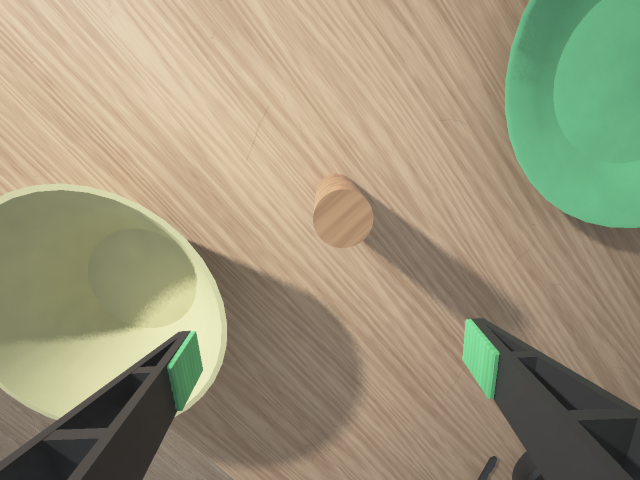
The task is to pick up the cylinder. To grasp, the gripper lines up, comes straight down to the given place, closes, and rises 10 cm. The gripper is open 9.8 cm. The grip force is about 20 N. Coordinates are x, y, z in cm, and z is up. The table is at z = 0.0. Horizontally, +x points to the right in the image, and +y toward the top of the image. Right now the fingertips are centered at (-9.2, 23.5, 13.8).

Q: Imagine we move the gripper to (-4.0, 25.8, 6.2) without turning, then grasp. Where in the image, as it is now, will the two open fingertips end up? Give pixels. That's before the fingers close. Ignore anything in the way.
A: (333, 235) and (505, 227)

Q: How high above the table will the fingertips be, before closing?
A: 6.2 cm

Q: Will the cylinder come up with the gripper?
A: No

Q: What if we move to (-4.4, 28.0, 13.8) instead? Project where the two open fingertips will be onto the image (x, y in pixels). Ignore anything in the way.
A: (329, 234) and (627, 219)

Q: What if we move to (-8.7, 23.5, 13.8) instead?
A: (213, 350) and (477, 339)
